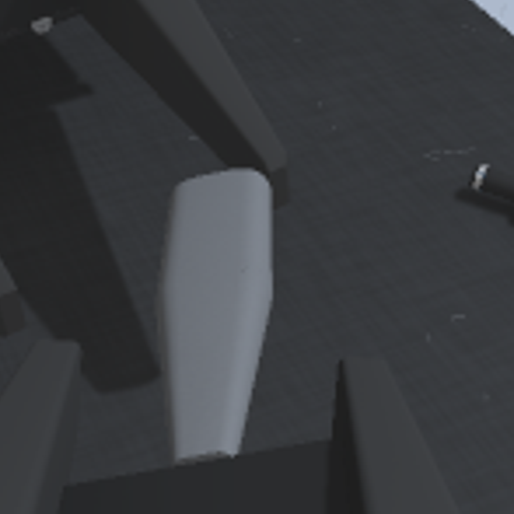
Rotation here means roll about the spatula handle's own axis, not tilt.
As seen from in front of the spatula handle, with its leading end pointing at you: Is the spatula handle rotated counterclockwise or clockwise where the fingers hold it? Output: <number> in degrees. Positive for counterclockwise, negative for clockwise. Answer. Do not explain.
-15

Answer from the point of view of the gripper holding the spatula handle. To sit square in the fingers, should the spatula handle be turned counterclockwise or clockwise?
clockwise

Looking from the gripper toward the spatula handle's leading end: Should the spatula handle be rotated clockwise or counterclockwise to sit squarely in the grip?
clockwise
